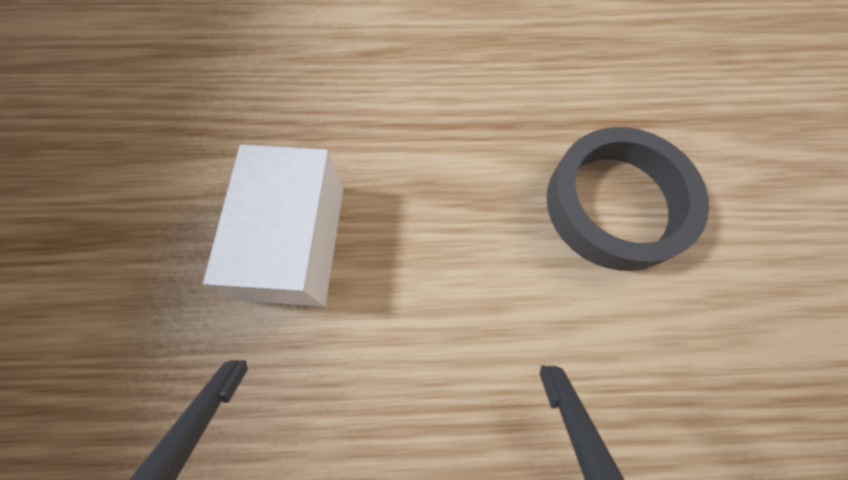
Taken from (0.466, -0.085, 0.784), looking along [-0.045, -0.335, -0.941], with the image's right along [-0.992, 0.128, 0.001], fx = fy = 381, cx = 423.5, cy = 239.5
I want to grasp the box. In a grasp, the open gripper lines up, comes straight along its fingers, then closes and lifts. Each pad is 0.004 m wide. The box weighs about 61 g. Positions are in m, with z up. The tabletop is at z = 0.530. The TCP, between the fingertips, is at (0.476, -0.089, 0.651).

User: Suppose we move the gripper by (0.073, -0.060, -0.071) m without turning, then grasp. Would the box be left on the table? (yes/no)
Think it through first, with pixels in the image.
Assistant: Open fingertips: (172, 273) and (347, 275)
Their height above the table: 0.050 m
Way in: clear.
The fingers overlap it by 0.003 m from their tips.
Width at the pads: 0.054 m
Once gripped, the pads press on it head-on.
Weight: about 61 g
Center of mass: (284, 228)
The pads can hold that.
Answer: no

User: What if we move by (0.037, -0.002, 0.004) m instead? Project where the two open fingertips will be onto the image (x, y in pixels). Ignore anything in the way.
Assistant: (126, 372) and (428, 377)

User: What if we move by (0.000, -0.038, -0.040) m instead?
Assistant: (287, 282) and (496, 285)
